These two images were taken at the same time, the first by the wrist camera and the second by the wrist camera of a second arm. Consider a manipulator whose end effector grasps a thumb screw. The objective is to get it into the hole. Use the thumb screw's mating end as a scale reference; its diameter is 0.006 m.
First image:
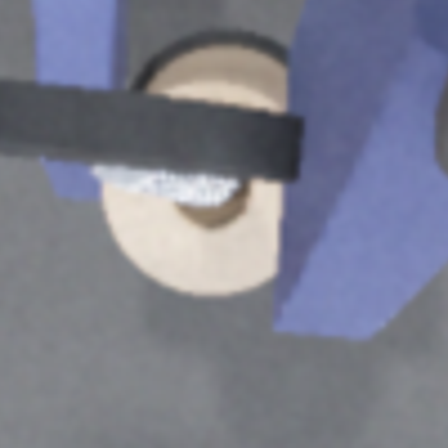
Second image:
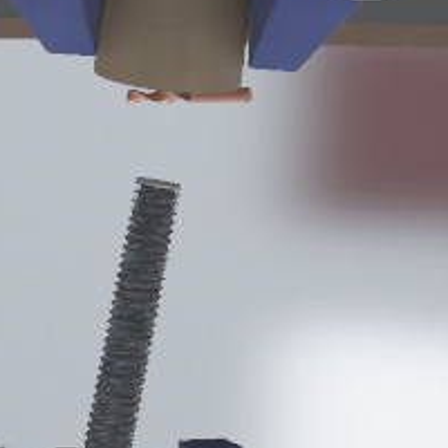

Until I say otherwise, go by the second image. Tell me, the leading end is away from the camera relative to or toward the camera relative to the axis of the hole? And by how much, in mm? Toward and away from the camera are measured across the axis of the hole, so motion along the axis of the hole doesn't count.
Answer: toward, 4.1 mm
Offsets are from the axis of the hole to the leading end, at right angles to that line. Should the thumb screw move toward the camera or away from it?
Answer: away
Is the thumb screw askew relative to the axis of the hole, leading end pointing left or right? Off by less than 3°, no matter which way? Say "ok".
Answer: right
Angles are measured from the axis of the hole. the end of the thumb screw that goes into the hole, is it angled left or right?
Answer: right
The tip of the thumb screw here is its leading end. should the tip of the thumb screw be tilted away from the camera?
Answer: no
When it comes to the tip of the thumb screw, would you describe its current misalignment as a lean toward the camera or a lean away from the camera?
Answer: Away
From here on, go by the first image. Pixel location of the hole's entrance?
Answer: (210, 189)
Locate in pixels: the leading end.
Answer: (206, 167)
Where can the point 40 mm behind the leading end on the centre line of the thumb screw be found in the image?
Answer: (108, 132)
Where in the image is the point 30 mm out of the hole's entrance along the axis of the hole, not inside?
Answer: (185, 272)
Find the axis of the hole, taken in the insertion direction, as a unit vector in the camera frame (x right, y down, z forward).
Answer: [0.07, -0.27, 0.96]
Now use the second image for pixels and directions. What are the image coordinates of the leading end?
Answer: (159, 181)
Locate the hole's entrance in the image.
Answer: (167, 77)
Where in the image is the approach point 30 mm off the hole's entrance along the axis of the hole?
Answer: (142, 305)
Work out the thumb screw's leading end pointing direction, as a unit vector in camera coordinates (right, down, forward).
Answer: [0.19, -0.98, 0.04]
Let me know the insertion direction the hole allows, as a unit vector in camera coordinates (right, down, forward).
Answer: [0.11, -0.98, -0.19]
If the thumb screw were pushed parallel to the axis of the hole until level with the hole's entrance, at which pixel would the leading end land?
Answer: (169, 83)
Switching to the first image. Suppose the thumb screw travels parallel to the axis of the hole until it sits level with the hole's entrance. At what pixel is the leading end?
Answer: (215, 141)
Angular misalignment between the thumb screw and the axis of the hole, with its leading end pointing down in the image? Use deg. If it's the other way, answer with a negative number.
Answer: 13
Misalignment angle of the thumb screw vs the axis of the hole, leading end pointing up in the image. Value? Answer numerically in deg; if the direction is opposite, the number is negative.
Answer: -13
